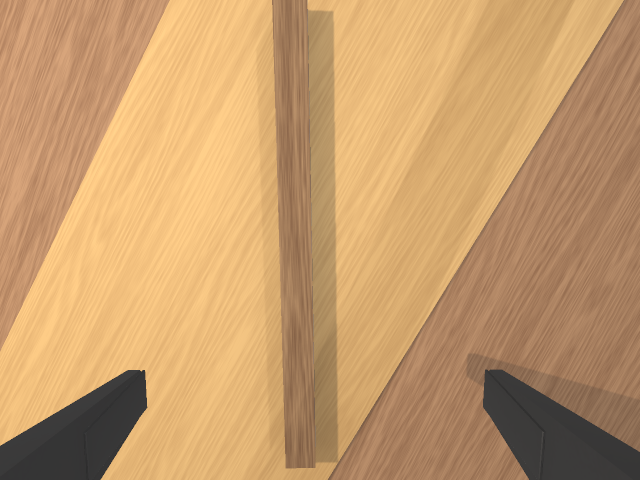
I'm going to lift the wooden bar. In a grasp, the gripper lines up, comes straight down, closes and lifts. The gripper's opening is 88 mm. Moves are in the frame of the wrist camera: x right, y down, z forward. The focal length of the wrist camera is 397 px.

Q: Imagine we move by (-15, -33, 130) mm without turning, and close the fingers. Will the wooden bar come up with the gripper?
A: Yes.

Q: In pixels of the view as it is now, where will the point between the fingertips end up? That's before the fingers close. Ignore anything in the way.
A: (293, 249)

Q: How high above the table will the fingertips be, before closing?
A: 14 mm

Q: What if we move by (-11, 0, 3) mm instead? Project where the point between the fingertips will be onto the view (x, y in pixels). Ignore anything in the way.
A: (274, 384)

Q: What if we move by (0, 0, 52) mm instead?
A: (317, 338)

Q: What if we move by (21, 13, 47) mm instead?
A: (373, 376)

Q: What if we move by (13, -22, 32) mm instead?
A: (355, 290)

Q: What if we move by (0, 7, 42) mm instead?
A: (316, 365)
